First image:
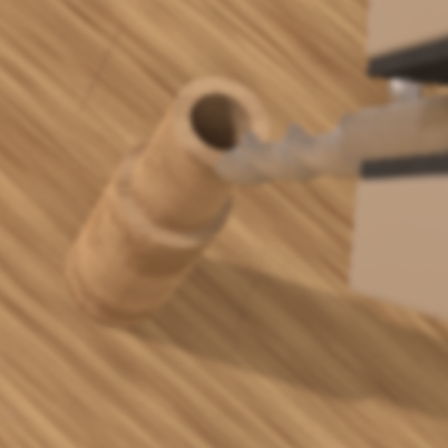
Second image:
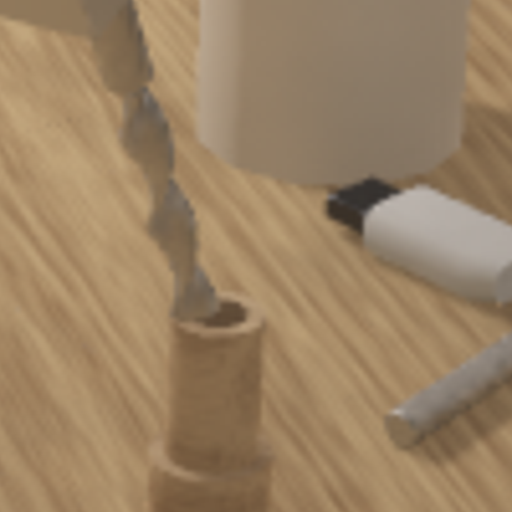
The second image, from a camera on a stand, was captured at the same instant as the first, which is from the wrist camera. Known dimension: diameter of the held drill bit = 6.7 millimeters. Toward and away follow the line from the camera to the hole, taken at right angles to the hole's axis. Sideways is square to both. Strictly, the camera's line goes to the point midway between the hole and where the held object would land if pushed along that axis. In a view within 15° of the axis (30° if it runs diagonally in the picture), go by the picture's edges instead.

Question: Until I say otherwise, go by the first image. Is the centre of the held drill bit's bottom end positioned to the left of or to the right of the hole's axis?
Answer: right
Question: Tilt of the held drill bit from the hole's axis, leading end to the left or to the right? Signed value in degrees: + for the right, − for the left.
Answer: -12
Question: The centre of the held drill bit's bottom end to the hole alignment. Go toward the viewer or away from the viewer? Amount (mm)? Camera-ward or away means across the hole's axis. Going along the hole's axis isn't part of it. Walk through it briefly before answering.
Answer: The first image: leading end at (237, 159), hole at (221, 121)
The second image: leading end at (196, 311), hole at (217, 313)
Let g be the gap along the axis, d the offset away from the first image's camera, and s the offset to the right in the first image
s ≈ 4.5 mm
In the first image it looks -2.8 mm out along the axis: 0.55 g + 0.84 d - 0.02 s = -2.8
In the second image it looks 0.1 mm out along the axis: 0.89 g + 0.21 d - 0.41 s = 0.1
Solving: g = 3.5 mm, d = -5.5 mm
Answer: away, 5.5 mm
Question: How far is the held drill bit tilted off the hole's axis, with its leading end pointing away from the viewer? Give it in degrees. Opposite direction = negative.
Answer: +21
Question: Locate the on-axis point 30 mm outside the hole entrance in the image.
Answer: (300, 1)
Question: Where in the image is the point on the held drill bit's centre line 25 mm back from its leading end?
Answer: (302, 151)
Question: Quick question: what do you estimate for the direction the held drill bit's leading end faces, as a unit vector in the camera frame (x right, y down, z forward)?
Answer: [-0.06, 0.04, 1.00]
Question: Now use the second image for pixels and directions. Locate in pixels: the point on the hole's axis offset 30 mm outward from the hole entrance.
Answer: (227, 115)
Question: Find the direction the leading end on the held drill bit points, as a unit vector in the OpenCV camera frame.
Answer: [0.12, 0.78, 0.62]
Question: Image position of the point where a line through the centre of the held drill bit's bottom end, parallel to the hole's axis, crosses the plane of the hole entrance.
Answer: (195, 334)
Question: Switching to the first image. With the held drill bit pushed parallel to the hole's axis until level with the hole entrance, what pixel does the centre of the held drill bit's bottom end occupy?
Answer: (229, 171)
